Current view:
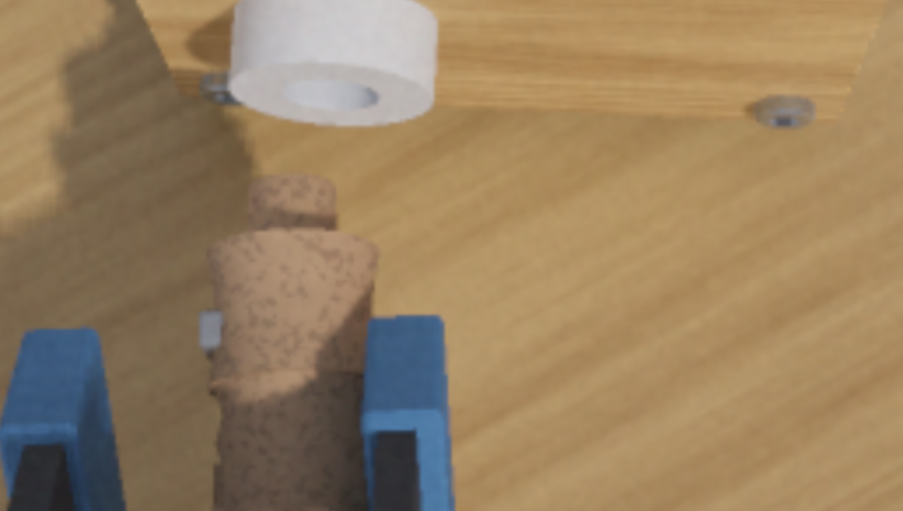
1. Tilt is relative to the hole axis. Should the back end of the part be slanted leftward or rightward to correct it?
It should be slanted leftward.
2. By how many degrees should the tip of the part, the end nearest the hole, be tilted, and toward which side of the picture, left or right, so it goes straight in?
4.7° to the right
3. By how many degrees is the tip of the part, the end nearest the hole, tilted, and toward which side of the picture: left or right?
4.7° to the left
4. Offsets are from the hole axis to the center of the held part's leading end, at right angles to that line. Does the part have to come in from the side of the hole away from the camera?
No
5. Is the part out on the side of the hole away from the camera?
No
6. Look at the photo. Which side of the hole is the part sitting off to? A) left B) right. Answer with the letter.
A
